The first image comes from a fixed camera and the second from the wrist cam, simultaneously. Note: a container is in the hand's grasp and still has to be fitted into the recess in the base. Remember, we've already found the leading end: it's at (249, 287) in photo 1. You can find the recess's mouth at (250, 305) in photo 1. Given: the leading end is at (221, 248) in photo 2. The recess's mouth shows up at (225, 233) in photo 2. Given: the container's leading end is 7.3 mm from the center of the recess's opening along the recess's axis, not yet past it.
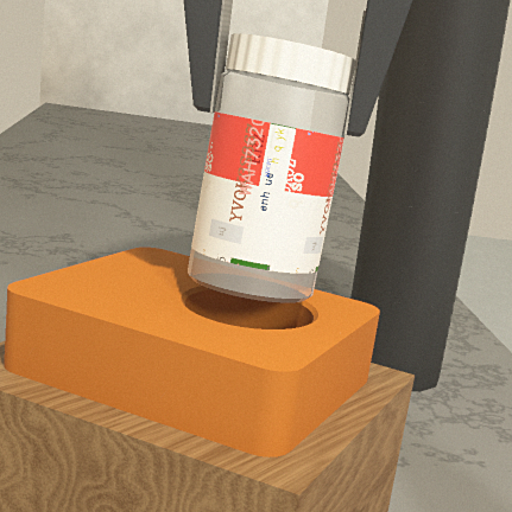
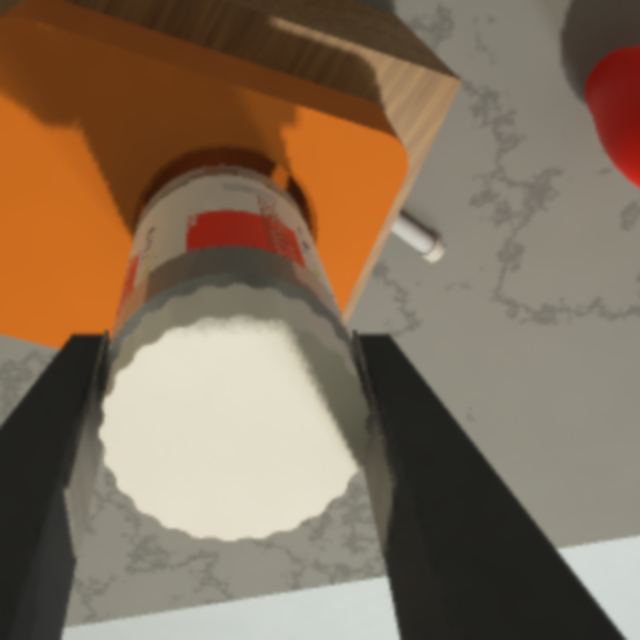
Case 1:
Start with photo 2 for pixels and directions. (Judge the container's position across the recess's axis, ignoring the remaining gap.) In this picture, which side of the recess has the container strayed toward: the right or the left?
It has strayed toward the left.
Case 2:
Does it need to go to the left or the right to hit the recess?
right
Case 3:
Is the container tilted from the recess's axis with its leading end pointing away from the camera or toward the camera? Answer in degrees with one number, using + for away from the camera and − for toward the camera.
6
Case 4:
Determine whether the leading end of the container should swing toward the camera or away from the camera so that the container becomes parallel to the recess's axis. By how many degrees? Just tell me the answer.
toward, 6°
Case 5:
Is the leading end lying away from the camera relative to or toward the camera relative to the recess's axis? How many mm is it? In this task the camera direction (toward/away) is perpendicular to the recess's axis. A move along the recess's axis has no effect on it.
away, 1 mm
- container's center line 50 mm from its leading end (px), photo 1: (274, 153)
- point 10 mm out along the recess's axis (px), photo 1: (253, 279)
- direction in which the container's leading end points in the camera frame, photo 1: [-0.20, 0.96, 0.19]
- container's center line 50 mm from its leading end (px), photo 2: (227, 332)
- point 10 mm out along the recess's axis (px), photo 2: (225, 249)
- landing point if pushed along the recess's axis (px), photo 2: (222, 236)
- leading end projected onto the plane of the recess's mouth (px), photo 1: (247, 305)
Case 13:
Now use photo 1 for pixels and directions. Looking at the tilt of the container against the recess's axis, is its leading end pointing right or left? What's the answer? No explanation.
left
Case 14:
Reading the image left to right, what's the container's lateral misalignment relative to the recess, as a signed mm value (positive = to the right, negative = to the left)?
-1 mm
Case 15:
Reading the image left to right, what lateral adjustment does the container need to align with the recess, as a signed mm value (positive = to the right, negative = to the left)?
+1 mm
